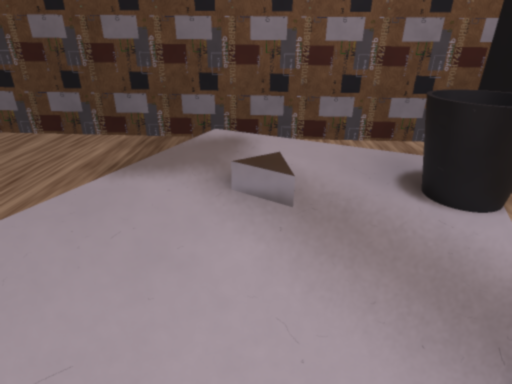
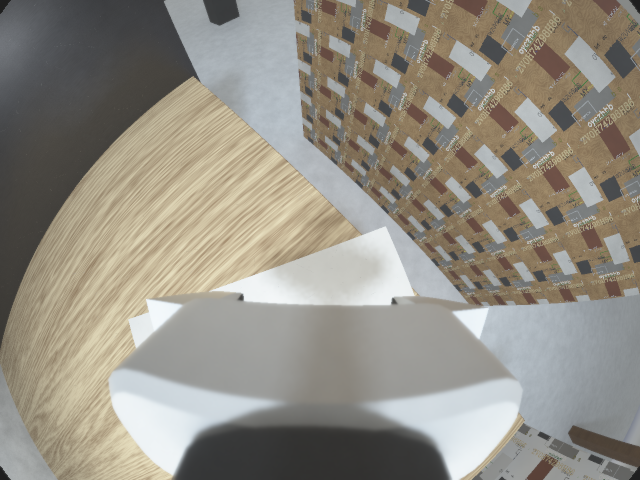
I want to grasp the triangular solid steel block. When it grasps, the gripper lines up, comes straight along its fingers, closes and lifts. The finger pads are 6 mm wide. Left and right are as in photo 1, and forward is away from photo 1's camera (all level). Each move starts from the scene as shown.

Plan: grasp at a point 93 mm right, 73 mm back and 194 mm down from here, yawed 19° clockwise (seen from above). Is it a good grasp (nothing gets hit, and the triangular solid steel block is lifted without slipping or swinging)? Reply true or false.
false

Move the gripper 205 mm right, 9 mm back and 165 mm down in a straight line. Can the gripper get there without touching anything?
No.

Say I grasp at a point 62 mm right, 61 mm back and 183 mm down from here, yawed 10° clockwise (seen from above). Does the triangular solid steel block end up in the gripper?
Yes.
